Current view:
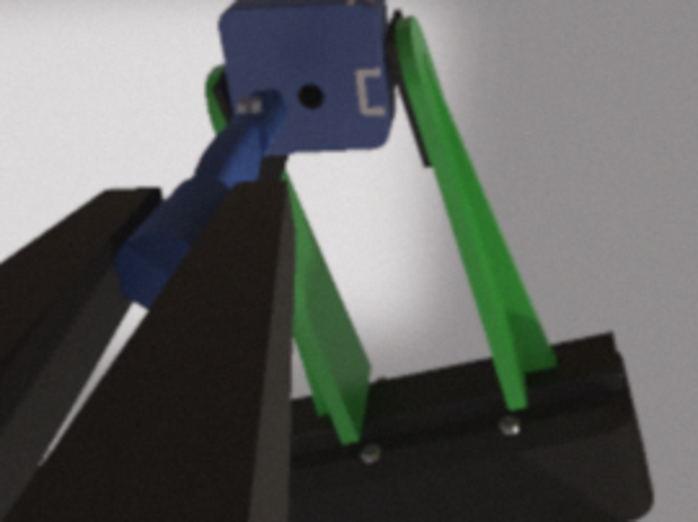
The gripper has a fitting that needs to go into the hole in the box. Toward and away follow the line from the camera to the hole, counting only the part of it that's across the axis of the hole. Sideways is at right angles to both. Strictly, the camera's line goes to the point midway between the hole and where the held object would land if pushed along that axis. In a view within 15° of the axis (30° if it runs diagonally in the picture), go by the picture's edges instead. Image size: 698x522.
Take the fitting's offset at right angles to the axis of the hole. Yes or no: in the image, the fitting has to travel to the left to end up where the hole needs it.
No
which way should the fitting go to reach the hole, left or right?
right
